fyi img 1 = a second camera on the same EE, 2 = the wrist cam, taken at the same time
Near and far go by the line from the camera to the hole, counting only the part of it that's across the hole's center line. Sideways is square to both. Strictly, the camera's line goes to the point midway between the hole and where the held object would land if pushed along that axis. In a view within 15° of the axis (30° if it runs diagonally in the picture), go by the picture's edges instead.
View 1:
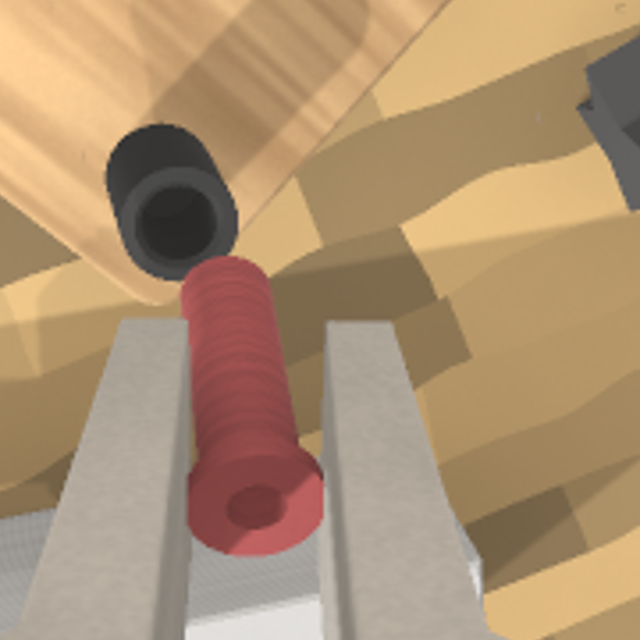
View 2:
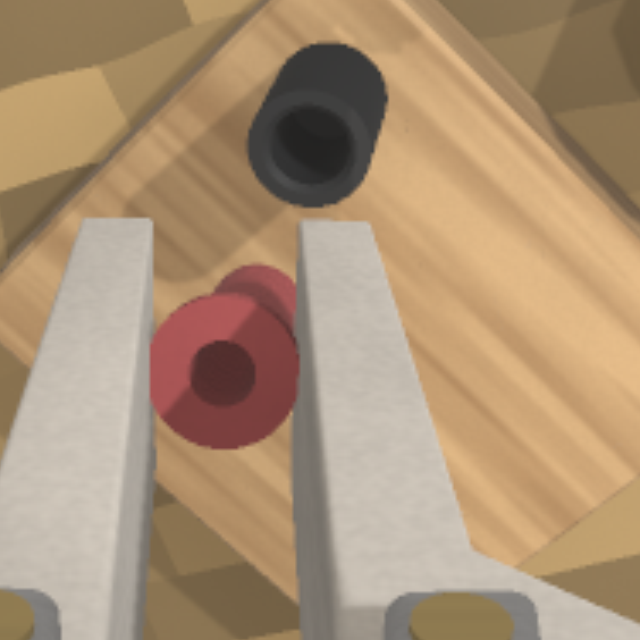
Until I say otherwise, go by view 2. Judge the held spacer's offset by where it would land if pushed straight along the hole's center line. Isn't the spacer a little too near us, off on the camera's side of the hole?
No
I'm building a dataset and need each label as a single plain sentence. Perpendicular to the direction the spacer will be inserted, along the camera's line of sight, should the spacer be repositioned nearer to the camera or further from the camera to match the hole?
It should be repositioned nearer to the camera.
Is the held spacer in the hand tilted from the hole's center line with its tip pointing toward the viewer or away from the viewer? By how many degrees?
away, 17 degrees
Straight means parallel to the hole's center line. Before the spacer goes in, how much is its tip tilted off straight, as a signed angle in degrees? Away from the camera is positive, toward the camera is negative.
+17°
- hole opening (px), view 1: [179, 225]
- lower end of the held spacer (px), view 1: [225, 293]
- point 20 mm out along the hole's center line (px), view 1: [206, 290]
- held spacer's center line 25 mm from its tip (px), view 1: [253, 486]
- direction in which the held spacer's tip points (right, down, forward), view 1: [-0.13, -0.69, 0.71]
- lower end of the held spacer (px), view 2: [257, 310]
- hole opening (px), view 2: [308, 149]
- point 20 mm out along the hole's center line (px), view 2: [279, 221]
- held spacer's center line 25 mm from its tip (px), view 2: [225, 367]
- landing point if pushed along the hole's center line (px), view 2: [306, 184]
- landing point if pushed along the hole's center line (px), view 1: [180, 190]
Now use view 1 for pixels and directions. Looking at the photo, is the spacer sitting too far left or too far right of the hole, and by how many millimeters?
Too far right, 1.5 mm
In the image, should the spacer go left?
Yes
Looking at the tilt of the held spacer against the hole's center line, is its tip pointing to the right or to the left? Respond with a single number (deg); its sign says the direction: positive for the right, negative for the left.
9
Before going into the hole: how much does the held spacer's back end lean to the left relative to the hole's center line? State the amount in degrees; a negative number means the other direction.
9
